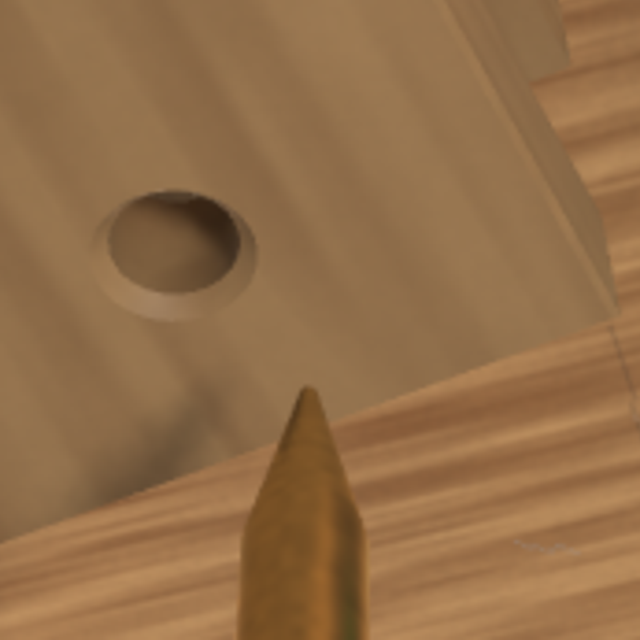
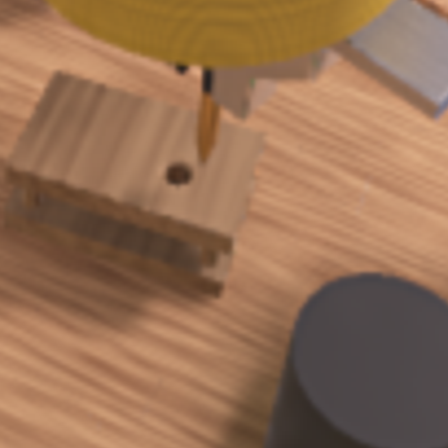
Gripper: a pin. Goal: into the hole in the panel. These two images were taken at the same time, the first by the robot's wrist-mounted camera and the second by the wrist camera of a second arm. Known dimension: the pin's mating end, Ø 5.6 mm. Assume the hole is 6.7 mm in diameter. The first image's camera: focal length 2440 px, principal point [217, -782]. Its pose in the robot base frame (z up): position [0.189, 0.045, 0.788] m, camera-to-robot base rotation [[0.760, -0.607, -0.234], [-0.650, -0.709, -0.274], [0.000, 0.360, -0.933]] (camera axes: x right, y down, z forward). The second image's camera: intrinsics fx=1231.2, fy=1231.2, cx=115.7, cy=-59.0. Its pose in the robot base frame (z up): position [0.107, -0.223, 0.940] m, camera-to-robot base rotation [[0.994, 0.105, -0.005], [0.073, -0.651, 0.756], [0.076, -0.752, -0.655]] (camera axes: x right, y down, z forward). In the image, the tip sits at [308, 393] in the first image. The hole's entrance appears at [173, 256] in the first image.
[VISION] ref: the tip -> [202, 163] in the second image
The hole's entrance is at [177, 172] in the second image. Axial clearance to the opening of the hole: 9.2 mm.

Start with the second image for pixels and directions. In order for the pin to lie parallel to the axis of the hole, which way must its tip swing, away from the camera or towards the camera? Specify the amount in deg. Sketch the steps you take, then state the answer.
Tip at [202, 163]
20 mm back along its center line: [210, 106]
If it were straight, that would be at [212, 109]
The difference has a component of 3.4 px away from the camera
At about 3.16 px/mm, that's 3.4 / 3.16 = 1.1 mm
Its rear end leans asin(1.1 / 20) = 3° that way, so its tip points towards the camera
Final answer: 3° away
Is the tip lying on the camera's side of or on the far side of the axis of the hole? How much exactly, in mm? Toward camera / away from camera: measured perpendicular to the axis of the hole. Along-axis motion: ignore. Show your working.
The second image: tip at [202, 163], hole at [177, 172]
The first image: tip at [308, 393], hole at [173, 256]
Let g be the gap along the axis, d the offset away from the second image's camera, and s the offset to the right in the second image
s ≈ 5.8 mm
In the second image it looks 3.4 mm out along the axis: 0.63 g + 0.78 d - 0.01 s = 3.4
In the first image it looks 5.8 mm out along the axis: 0.7 g - 0.58 d - 0.42 s = 5.8
Solving: g = 9.2 mm, d = -3.0 mm
Final answer: 3.0 mm to the camera's side
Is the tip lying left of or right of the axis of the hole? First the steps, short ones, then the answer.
Tip at [202, 163], hole at [177, 172]
Gap along the axis ≈ 9.2 mm
Pushed straight in, it lands at [197, 186]
Its miss has a component of 22.8 px right
Scale that way ≈ 3.97 px/mm
Offset = 22.8 / 3.97 = 5.7 mm
Final answer: right
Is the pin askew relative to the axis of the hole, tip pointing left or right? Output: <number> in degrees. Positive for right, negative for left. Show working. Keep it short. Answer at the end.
Tip at [202, 163]
20 mm back along its center line: [210, 106]
If it were straight, that would be at [212, 109]
The difference has a component of 2.5 px left
At about 4.25 px/mm, that's 2.5 / 4.25 = 0.6 mm
Its rear end leans asin(0.6 / 20) = 2° that way, so its tip points right
Final answer: 2
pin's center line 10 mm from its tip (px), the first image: [304, 577]
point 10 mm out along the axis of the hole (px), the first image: [170, 419]
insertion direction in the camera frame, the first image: [0.00, -0.36, 0.93]
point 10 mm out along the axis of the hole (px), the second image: [181, 147]
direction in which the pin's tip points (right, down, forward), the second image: [-0.06, 0.79, 0.61]
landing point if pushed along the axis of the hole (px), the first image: [302, 245]
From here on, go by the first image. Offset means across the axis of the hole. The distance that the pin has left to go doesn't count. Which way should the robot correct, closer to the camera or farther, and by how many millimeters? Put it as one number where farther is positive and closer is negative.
+0.6 mm
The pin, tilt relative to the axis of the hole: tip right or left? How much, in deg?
3° right
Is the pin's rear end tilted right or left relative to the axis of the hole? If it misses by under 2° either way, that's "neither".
left
